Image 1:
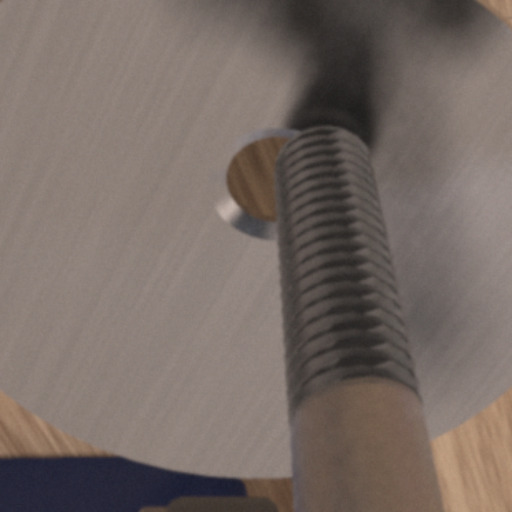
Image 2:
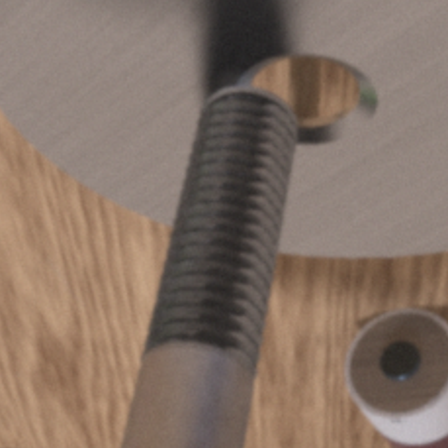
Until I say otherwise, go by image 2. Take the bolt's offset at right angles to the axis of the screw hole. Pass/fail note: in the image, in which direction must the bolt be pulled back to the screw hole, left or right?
Right
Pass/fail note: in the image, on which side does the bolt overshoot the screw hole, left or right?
Left
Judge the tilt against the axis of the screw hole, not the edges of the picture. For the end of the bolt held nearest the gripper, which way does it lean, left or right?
left
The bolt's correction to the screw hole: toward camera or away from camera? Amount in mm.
Toward camera, 3 mm.
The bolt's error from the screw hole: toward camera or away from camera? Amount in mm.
Away from camera, 3 mm.
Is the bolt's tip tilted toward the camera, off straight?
No.
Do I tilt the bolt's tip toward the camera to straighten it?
Yes.
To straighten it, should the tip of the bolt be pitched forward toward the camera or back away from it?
The tip should be pitched forward toward the camera.
